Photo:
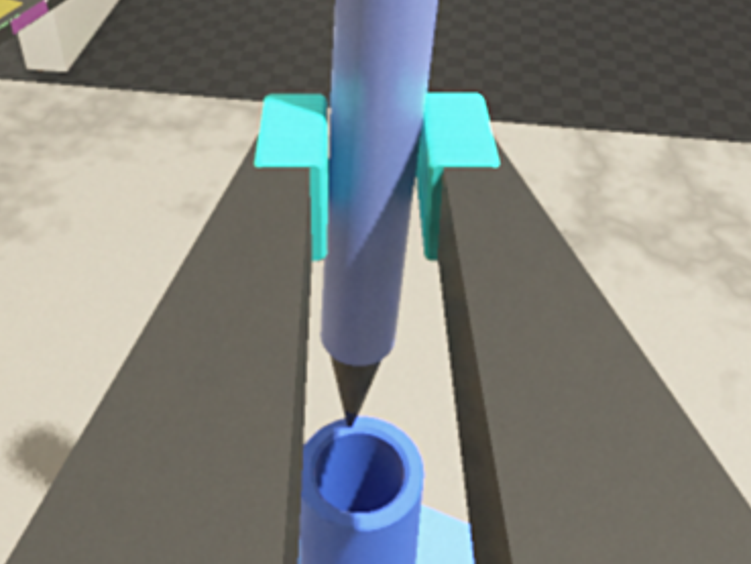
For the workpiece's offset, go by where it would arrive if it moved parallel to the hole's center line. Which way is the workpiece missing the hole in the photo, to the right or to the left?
It's missing it to the left.

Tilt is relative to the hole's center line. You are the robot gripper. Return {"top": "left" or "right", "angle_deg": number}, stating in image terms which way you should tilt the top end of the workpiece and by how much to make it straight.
{"top": "left", "angle_deg": 2.9}

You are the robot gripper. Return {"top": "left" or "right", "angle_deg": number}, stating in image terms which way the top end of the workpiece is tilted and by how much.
{"top": "right", "angle_deg": 2.9}

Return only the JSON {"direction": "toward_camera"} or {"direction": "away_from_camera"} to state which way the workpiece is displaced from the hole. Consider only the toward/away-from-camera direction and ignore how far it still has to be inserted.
{"direction": "away_from_camera"}
